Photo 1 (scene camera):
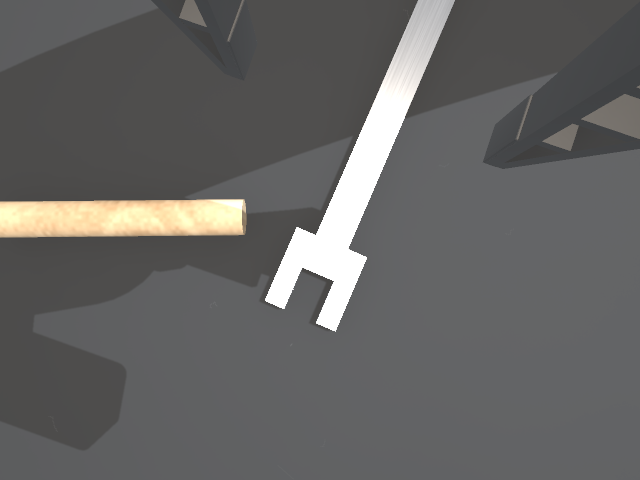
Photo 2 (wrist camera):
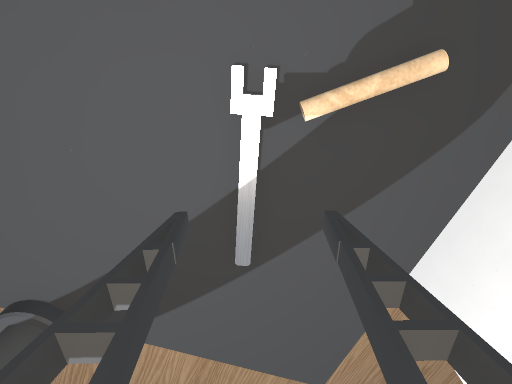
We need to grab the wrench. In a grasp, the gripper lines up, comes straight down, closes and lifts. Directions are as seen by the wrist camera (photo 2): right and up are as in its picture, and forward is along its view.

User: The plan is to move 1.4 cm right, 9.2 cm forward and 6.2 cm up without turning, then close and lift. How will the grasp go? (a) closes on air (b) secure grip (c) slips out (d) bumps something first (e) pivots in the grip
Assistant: a

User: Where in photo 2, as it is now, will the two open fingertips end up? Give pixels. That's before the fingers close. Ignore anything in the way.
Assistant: (233, 130) and (313, 129)

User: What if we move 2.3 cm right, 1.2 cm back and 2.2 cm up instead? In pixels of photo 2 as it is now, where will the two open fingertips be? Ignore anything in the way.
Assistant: (235, 173) and (383, 172)

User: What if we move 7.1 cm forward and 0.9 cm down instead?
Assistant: (211, 223) and (300, 222)
